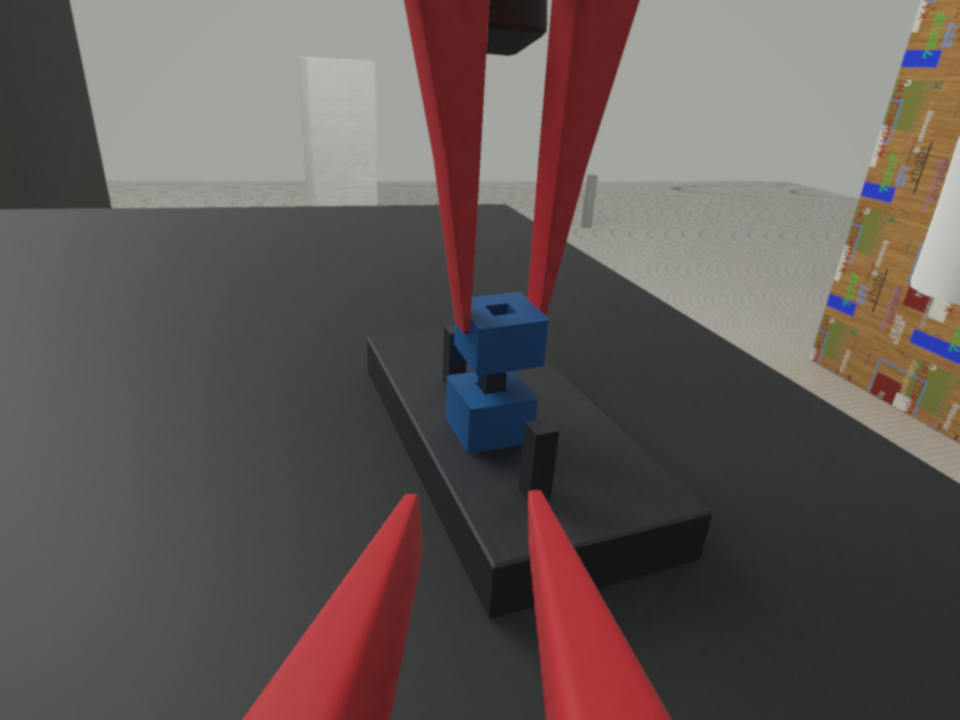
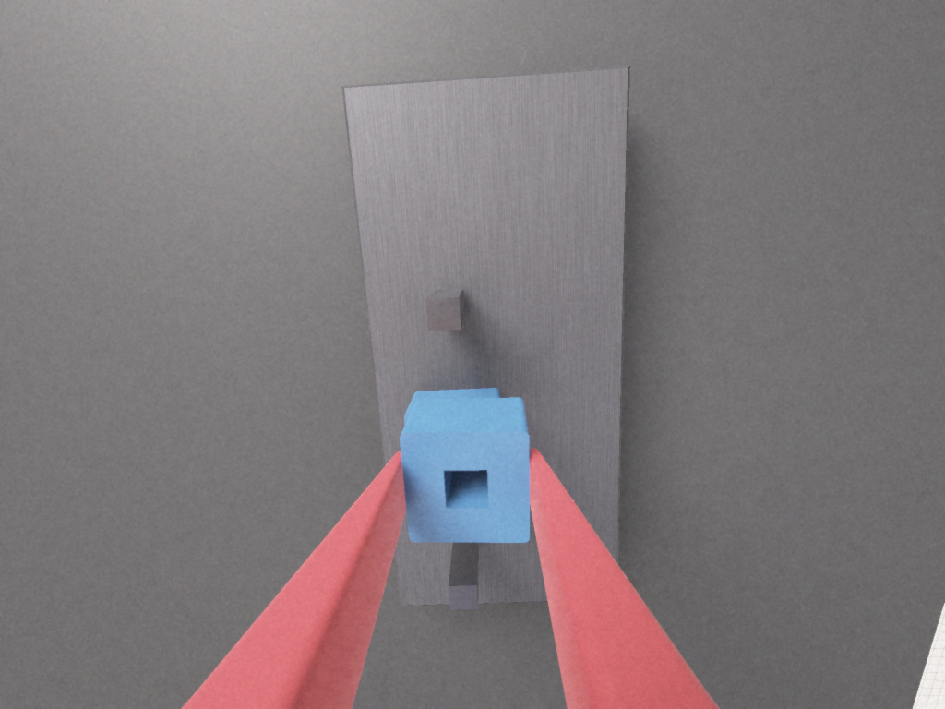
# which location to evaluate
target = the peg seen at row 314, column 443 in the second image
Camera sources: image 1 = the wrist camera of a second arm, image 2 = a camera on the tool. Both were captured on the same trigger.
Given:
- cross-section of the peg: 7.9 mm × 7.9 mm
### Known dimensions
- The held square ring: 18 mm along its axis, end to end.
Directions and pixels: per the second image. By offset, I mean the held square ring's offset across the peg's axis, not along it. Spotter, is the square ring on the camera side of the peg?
No
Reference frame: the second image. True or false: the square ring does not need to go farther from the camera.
True
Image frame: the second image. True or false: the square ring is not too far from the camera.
False
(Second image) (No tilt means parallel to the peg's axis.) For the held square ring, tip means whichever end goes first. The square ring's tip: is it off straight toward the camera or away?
Toward, by 3°.
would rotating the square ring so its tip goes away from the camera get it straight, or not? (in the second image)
yes
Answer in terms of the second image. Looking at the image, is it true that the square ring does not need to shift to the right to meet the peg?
Yes
